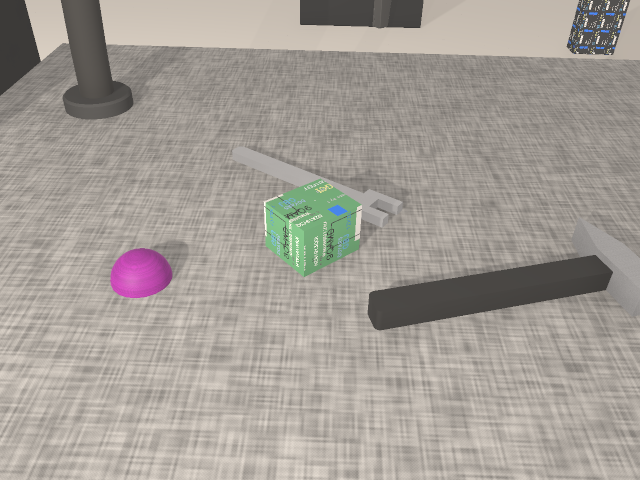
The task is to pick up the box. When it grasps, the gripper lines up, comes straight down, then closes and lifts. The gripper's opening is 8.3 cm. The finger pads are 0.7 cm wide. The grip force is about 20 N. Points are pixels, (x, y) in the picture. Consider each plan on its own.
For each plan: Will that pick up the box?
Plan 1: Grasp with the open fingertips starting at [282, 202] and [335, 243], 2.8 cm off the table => Yes.
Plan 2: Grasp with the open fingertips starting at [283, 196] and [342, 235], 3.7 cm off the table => Yes.
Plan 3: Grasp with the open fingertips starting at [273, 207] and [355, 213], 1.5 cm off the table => No.
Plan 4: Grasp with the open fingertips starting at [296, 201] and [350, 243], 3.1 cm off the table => Yes.
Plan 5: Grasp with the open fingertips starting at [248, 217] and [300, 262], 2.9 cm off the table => No.
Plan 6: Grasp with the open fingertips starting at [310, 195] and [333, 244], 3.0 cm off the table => Yes.
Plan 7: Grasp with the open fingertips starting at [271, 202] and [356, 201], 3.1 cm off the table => No.
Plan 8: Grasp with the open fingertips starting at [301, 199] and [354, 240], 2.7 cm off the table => Yes.
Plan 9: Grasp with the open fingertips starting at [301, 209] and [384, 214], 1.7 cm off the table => No.
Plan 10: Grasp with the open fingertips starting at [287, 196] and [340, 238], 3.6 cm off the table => Yes.
